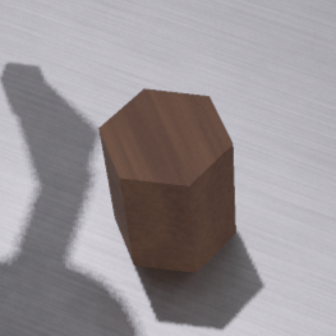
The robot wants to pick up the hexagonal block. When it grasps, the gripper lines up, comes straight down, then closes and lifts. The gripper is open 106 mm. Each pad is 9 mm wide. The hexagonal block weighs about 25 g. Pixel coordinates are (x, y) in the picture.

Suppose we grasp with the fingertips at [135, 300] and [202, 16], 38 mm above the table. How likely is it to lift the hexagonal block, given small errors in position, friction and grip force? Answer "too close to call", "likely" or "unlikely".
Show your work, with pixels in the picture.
Way in: clear.
The fingers overlap it by 5 mm from their tips.
Width at the pads: 33 mm
Once gripped, the pads press on it head-on.
Weight: about 25 g
Center of mass: [170, 182], 1 mm horizontally from the middle of where it's gripped
The pads can hold that.
Answer: likely
